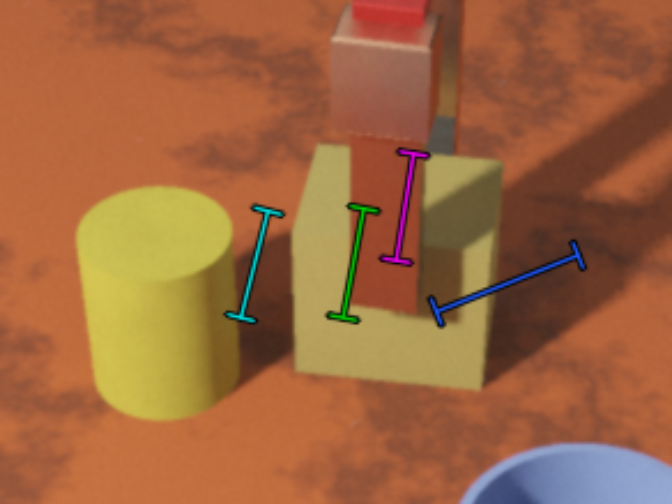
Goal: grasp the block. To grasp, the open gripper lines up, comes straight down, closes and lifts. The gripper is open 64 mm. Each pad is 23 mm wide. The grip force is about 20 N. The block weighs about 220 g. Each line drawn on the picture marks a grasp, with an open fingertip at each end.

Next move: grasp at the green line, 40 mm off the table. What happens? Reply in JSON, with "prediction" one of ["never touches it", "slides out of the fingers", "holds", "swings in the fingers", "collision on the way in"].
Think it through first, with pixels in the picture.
Open fingertips: [343, 317] and [363, 208]
Way in: a finger hits the block at [333, 152].
Answer: {"prediction": "collision on the way in"}
